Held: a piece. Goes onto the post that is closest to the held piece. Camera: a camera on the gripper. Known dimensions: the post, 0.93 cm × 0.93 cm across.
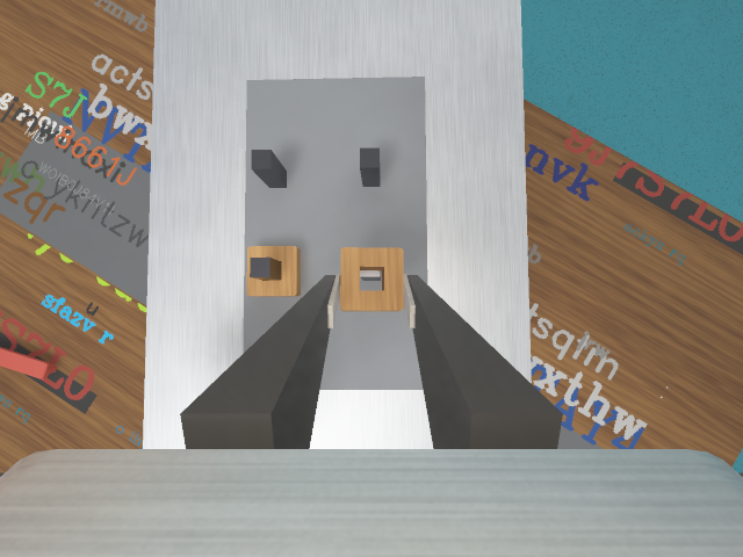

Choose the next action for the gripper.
Swing the piece's top 5 deg left and 4 deg down in the image, pivoting on its lower end. Move the piece 0.6 mm left and 7.6 mm up in the image. Then push it straight on.

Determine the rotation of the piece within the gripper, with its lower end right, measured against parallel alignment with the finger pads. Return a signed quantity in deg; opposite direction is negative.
-3
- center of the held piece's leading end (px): (370, 281)
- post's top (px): (370, 266)
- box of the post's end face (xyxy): [359, 256, 380, 276]
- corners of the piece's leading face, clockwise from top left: (341, 252), (399, 252), (400, 311), (340, 311)
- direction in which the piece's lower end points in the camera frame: [-0.06, 0.13, 0.99]

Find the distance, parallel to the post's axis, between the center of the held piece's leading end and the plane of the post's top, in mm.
Hard to tell when looking along the axis: about 9 to 29 mm. A look from the side would help.
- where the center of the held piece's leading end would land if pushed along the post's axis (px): (371, 283)
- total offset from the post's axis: 7.6 mm
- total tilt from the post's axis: 6 deg
